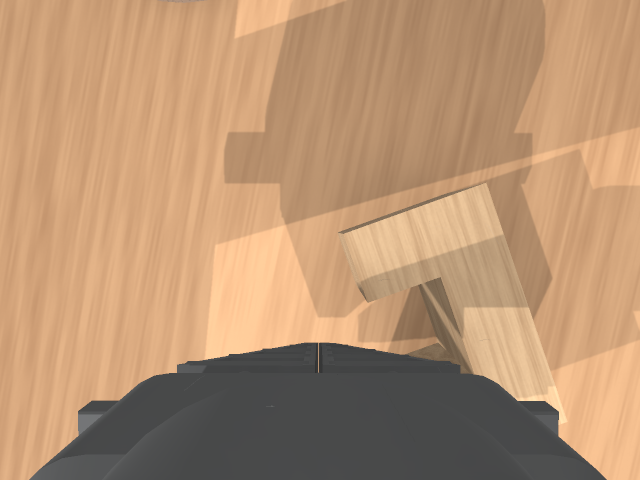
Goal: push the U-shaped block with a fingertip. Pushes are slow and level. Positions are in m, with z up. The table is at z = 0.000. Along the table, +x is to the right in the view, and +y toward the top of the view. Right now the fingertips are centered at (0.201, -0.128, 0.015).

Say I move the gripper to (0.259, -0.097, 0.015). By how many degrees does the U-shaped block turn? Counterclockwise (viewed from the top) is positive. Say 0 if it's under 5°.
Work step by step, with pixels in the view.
The push goes from (318, 357) to (477, 274).
In the view, it goes mostly right.
The center of mass is at (446, 311).
The push's line passes above the center of mass.
Pushing right, above the center of mass, turns it clockwise.
Answer: -20

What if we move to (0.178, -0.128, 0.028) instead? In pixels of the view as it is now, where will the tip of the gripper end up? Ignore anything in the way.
(250, 372)
